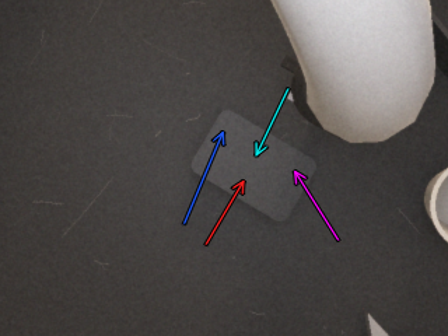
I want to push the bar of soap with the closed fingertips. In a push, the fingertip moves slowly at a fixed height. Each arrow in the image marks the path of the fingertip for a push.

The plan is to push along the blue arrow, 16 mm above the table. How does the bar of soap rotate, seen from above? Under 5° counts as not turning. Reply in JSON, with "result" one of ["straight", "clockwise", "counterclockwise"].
{"result": "clockwise"}

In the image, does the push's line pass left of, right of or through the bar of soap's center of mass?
Left of it

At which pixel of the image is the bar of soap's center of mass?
[253, 165]

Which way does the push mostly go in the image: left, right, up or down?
up

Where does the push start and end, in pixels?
From [184, 223] to [222, 132]
